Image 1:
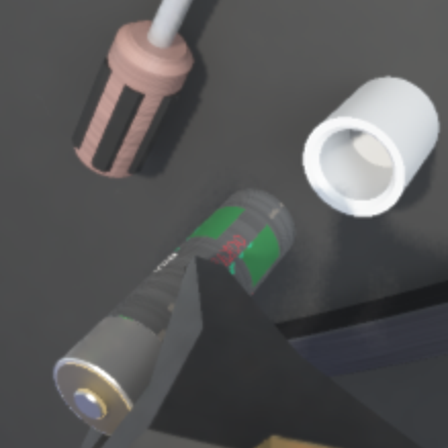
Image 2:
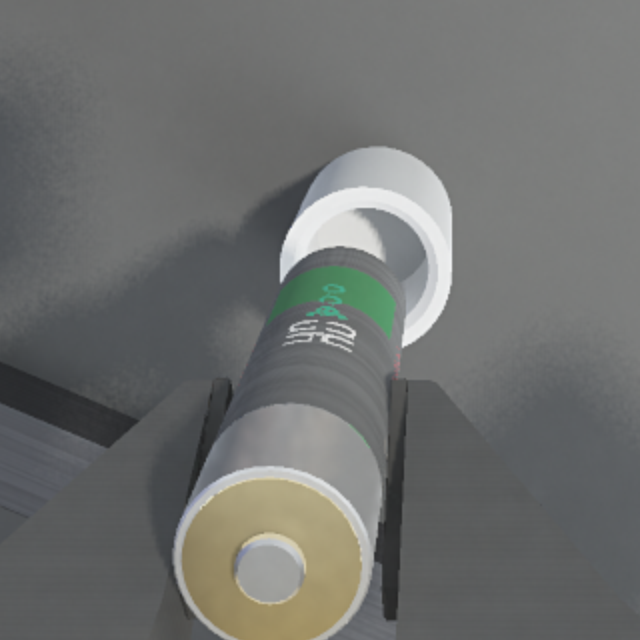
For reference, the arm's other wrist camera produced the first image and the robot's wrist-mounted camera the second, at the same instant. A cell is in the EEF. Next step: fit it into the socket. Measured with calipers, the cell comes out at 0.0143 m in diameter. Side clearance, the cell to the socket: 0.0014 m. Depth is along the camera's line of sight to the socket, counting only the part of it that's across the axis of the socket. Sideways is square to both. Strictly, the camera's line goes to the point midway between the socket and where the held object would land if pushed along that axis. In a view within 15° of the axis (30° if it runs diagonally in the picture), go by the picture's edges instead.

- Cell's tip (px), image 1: (260, 222)
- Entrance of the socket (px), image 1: (352, 168)
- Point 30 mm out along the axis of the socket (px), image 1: (291, 236)
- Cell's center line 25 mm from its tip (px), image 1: (188, 300)
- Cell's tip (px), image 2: (341, 307)
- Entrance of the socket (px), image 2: (365, 271)
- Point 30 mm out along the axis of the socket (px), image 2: (346, 352)
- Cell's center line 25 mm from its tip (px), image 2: (314, 408)
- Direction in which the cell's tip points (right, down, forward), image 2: [0.03, -0.14, 0.99]
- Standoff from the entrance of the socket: 32.4 mm
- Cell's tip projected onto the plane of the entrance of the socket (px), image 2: (362, 228)
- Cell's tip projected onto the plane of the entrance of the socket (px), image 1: (331, 150)
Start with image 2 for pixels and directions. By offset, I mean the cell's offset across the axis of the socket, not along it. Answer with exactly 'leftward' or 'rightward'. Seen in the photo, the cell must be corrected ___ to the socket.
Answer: rightward
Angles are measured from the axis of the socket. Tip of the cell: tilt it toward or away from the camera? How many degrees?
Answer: Away, 2°
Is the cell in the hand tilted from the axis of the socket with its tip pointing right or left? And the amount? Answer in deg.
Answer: 0°
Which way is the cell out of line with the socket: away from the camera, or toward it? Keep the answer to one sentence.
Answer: It is out of line toward the camera.
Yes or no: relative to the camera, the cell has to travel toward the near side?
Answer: No
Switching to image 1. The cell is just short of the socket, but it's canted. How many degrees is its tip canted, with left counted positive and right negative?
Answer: +2°
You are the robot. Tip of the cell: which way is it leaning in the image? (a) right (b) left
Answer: b
